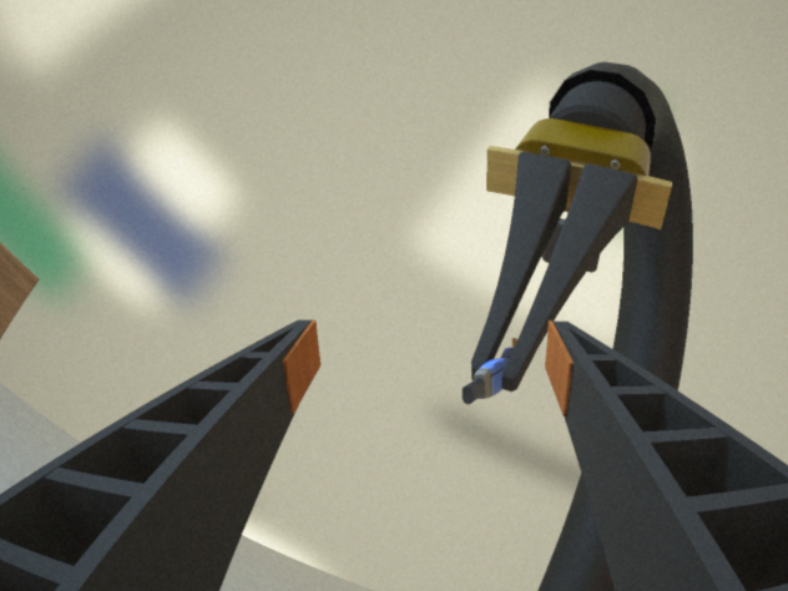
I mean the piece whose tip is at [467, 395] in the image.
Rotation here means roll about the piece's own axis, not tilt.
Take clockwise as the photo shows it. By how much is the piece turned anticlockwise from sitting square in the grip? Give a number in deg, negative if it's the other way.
+18
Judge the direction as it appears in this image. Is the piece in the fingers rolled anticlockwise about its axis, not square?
yes
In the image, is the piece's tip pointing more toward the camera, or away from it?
toward
